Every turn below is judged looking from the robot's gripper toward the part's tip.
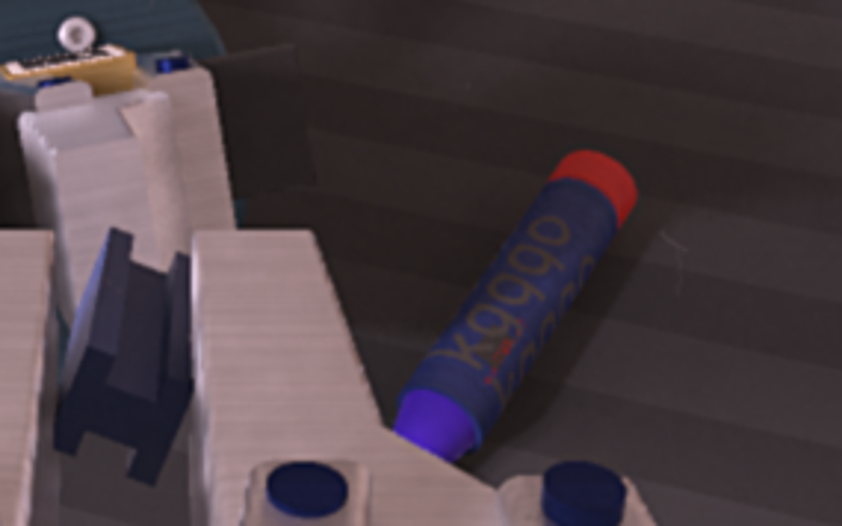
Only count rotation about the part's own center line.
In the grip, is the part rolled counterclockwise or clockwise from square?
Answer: clockwise
